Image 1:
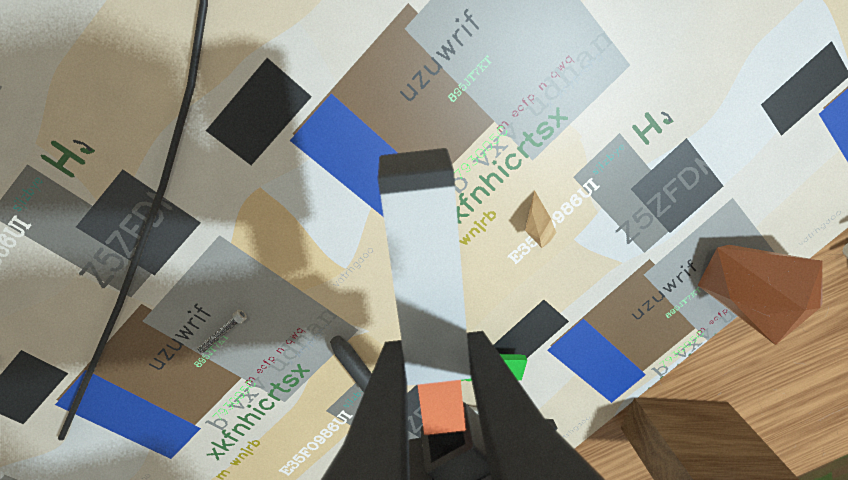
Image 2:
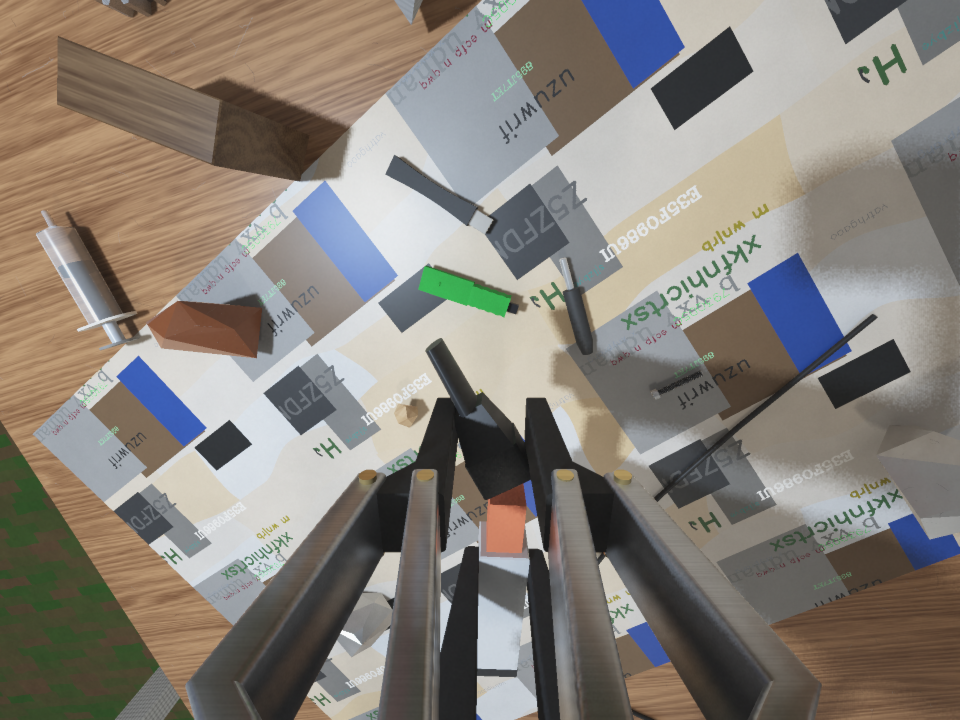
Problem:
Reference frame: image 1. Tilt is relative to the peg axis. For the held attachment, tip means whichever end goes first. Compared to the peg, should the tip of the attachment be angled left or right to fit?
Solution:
Right.
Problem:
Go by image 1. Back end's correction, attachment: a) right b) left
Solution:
b
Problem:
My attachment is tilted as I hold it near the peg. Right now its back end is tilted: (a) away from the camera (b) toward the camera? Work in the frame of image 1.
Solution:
a
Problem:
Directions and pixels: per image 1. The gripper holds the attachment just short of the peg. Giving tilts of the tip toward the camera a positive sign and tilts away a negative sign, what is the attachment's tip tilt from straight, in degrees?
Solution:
+9°
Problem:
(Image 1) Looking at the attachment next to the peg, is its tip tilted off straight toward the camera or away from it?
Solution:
Its tip is tilted off toward the camera.
